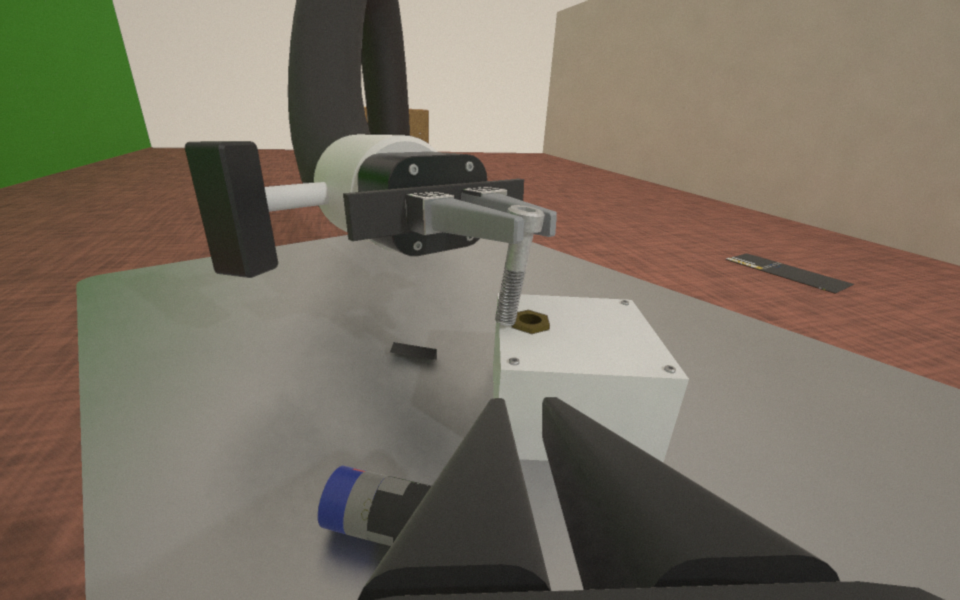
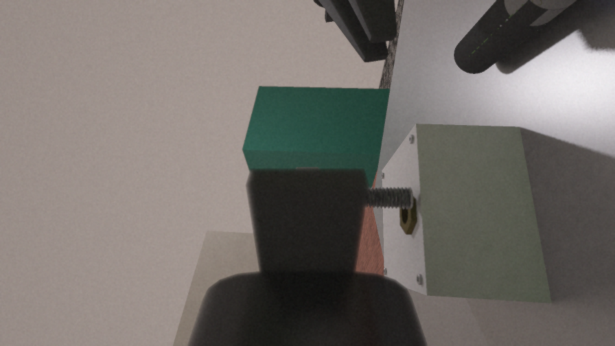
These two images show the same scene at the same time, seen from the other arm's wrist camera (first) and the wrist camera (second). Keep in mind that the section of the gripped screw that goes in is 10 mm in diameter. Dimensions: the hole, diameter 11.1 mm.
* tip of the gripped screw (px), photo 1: (504,320)
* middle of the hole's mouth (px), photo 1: (530,318)
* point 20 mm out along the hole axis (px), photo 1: (534,280)
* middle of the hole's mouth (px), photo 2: (404,212)
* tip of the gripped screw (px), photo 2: (410,198)
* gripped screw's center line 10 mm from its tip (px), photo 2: (387,197)
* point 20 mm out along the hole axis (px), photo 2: (362,210)
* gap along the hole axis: 0.6 mm
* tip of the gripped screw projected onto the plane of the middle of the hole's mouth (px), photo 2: (412,198)
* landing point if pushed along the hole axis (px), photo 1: (504,322)

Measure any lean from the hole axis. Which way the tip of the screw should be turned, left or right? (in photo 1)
It should be turned to the right.

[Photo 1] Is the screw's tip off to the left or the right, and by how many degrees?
The left, 6°

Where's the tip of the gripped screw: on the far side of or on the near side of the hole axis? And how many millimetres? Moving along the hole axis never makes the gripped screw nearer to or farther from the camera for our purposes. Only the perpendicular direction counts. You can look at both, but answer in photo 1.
5.8 mm to the near side

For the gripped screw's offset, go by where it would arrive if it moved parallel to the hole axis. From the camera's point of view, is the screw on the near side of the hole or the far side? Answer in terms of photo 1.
The near side.
